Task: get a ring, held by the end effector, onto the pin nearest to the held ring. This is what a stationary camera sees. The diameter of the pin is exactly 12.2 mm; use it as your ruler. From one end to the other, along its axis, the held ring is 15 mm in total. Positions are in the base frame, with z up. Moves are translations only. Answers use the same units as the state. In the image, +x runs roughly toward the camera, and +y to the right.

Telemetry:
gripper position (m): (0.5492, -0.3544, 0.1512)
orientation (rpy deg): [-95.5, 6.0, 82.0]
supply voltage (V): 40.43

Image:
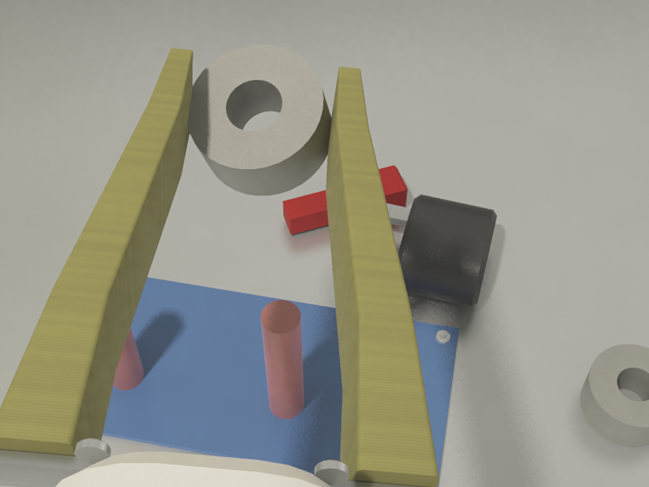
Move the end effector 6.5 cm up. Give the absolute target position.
(0.5492, -0.3544, 0.2162)
